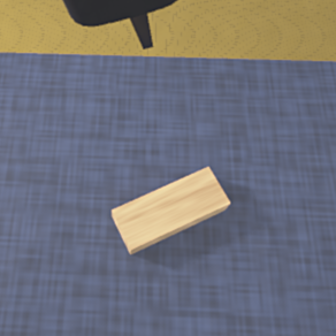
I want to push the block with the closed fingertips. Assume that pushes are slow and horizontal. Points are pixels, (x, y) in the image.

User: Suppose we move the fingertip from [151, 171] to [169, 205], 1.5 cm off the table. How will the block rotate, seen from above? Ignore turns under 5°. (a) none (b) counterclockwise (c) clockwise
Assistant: a
